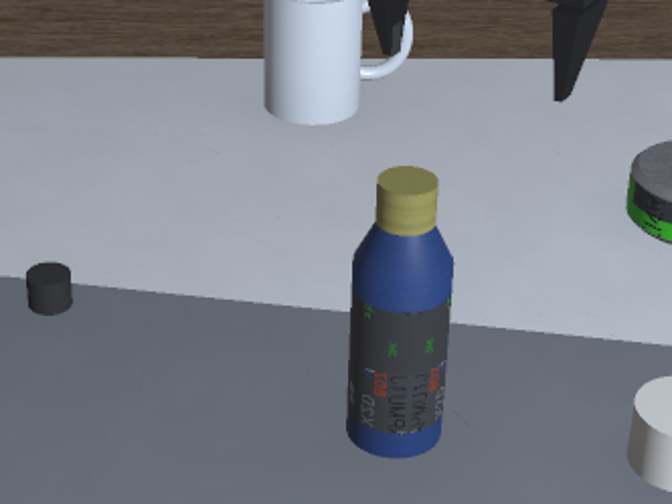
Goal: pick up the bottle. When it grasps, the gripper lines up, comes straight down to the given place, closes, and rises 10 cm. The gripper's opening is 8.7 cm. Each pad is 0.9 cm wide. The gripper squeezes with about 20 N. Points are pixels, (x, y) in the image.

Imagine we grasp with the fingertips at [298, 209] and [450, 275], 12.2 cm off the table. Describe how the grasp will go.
The fingers miss it, and close on air.
